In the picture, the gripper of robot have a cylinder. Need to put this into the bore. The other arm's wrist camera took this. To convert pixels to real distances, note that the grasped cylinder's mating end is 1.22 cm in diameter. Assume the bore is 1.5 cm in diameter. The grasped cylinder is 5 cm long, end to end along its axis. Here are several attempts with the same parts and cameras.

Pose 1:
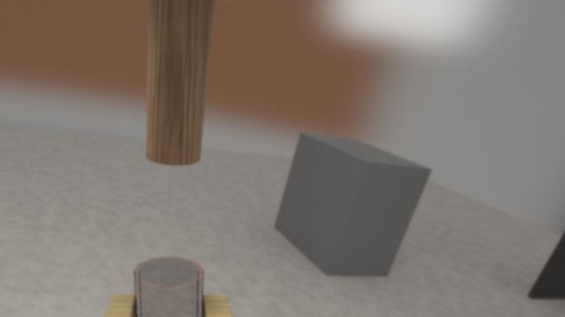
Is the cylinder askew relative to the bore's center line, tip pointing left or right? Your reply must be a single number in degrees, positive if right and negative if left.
-3.5
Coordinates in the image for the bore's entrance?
(168, 271)
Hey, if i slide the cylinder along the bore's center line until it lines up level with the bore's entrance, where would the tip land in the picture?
(173, 273)

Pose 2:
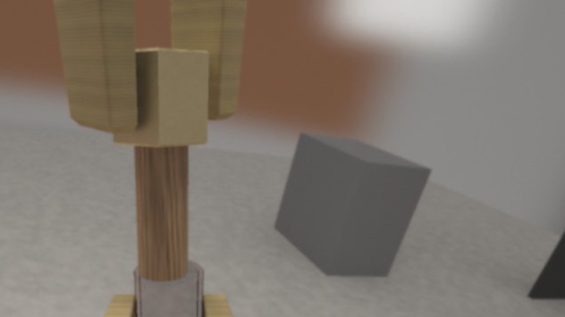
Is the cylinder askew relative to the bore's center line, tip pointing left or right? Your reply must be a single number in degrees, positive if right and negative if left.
0.0
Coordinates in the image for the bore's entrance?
(168, 271)
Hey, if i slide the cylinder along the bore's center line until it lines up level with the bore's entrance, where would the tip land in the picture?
(163, 275)

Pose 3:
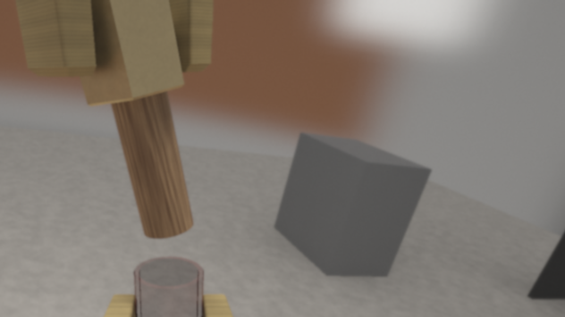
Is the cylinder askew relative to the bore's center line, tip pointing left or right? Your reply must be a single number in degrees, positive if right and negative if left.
11.4
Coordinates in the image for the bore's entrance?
(168, 271)
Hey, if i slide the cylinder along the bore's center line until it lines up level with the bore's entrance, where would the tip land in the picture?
(169, 271)

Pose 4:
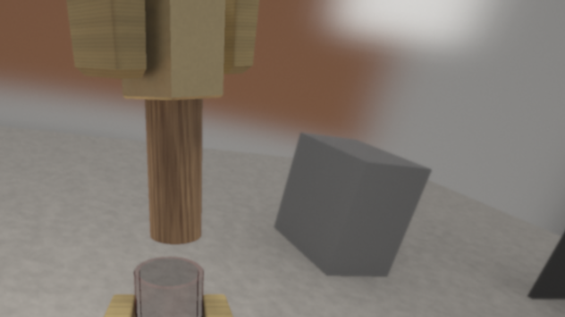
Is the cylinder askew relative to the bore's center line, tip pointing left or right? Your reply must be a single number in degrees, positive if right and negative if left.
0.7
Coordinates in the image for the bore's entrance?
(168, 271)
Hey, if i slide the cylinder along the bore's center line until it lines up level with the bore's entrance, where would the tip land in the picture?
(175, 275)

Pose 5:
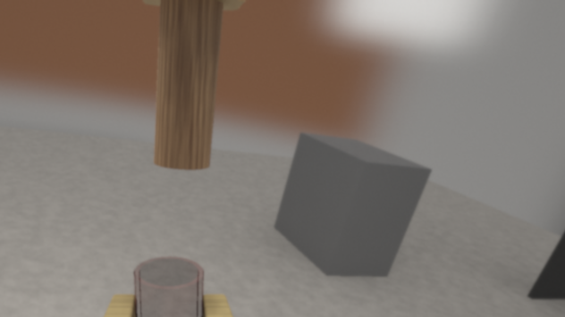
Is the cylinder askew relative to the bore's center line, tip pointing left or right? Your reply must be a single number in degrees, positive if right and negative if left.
-3.4
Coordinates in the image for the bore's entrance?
(168, 271)
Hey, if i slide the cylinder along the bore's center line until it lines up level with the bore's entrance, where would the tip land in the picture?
(181, 278)

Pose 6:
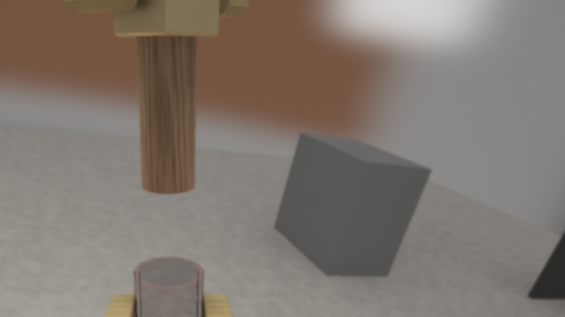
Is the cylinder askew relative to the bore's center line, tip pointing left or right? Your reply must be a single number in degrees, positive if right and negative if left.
0.0
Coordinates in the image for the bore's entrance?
(168, 271)
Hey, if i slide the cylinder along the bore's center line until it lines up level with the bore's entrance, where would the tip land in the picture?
(168, 271)

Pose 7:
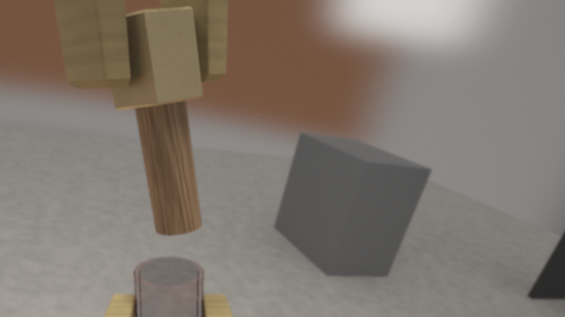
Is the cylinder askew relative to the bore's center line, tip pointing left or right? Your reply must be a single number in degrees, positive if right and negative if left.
8.1
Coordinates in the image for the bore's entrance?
(168, 271)
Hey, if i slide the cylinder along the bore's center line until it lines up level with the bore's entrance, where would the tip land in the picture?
(178, 257)

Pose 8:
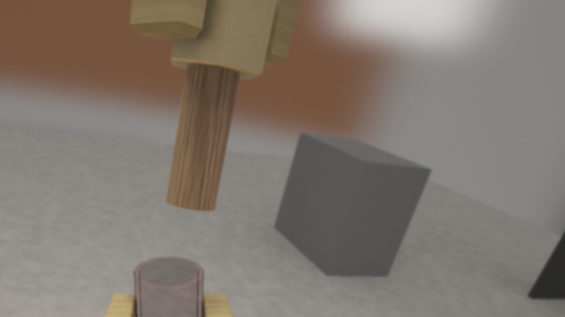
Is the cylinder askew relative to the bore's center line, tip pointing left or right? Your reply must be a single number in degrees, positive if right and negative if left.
-9.3
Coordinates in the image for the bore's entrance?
(168, 271)
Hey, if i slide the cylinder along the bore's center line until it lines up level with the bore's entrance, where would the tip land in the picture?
(189, 263)
